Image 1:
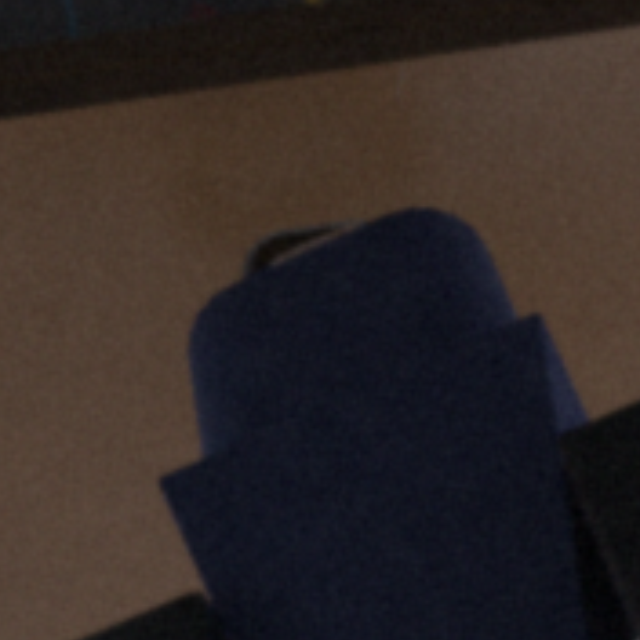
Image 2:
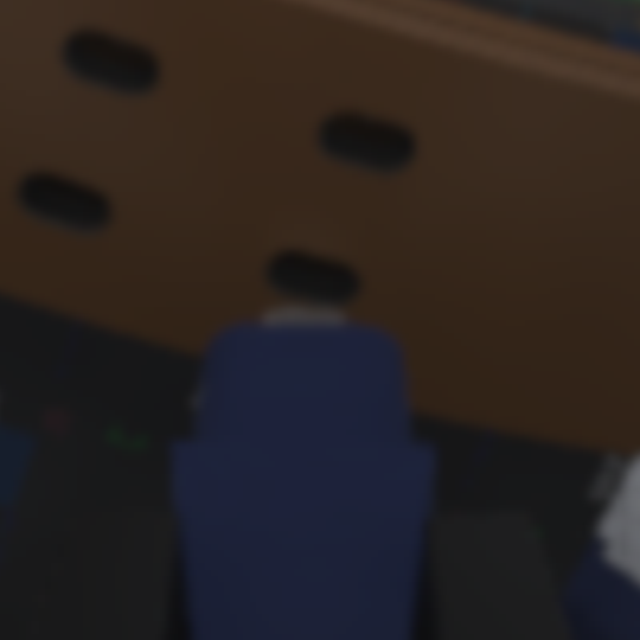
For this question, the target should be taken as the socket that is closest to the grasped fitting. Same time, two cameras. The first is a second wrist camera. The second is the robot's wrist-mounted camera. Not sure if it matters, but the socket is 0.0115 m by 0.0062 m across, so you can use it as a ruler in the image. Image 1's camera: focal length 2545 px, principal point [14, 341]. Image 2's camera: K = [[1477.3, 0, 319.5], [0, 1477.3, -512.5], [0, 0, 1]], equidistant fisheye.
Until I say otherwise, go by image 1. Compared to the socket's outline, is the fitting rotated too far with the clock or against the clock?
against
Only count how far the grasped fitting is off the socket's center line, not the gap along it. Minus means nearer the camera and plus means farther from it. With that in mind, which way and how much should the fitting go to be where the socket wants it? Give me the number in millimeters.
+3 mm
